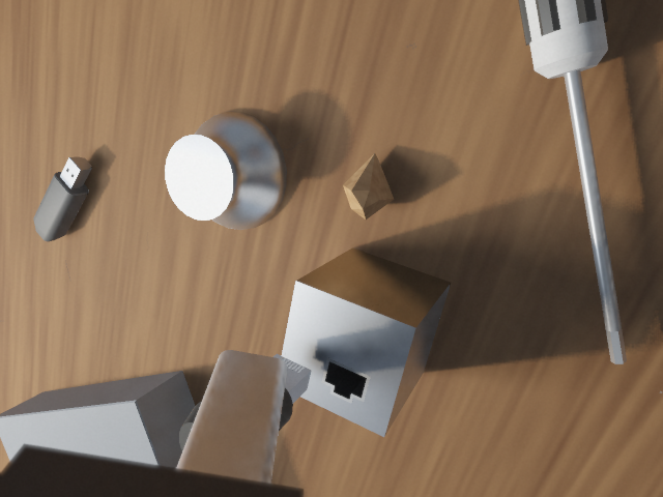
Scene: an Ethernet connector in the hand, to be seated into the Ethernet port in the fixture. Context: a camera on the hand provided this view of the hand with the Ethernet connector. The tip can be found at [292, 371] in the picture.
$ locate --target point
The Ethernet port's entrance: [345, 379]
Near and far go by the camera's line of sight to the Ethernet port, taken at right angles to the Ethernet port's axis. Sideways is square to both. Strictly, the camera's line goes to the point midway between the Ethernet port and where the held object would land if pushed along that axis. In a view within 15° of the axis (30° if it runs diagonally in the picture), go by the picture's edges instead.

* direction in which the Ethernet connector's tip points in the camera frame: [0.43, -0.23, 0.87]
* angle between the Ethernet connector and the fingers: 26°
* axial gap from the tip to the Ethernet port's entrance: 6.2 mm
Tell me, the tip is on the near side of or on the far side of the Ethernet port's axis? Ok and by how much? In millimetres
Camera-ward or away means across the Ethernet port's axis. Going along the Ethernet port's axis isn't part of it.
7.0 mm to the far side
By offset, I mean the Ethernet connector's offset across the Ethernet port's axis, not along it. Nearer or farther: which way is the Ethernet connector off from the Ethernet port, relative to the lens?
Farther
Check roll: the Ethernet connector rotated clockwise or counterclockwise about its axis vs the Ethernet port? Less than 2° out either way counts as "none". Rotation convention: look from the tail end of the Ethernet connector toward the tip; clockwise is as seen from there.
none
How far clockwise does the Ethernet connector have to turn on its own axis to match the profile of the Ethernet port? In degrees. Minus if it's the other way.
-1
